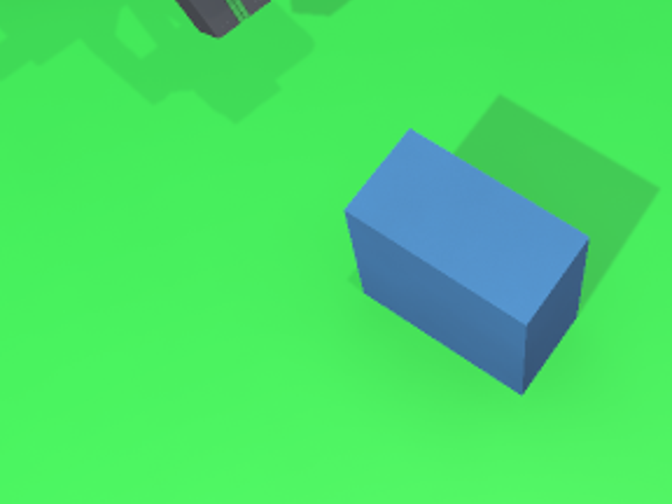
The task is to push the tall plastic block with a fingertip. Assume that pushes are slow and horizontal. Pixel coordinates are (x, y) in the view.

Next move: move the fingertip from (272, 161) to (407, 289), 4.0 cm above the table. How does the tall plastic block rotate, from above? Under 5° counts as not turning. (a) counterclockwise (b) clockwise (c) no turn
a
